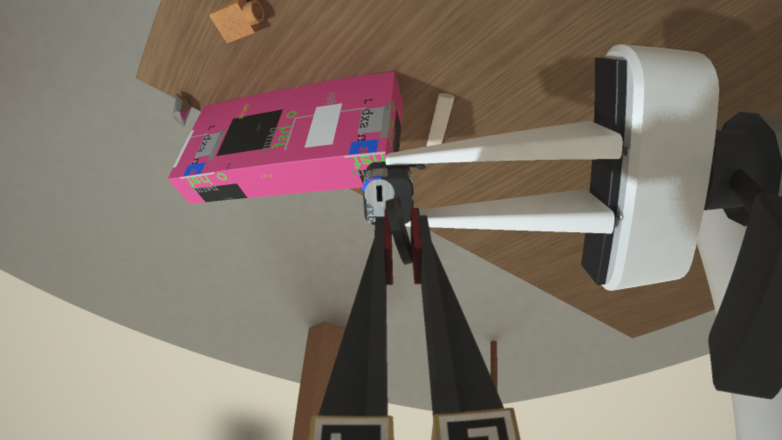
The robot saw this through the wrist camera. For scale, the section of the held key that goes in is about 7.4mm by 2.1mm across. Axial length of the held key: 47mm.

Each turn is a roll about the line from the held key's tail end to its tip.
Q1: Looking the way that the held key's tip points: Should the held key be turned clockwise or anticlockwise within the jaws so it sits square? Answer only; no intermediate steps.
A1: clockwise
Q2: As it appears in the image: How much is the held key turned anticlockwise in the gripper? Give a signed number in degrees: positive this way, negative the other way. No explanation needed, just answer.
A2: 16.2
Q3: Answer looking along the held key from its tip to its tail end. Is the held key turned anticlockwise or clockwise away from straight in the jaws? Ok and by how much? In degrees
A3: 16.2 deg clockwise
